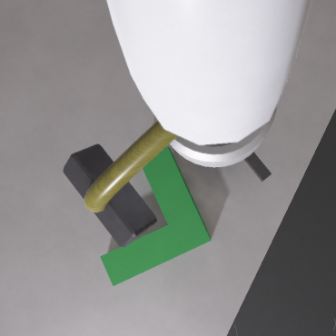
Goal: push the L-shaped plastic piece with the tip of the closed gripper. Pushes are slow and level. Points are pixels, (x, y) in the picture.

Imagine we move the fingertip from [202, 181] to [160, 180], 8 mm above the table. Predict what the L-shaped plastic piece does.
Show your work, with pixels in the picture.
In the picture, it goes mostly left.
The center of mass is at [162, 221].
The push's line passes above the center of mass.
Pushing left, above the center of mass, turns it counterclockwise.
Answer: It slides, and turns counterclockwise by about 20° (seen from above).
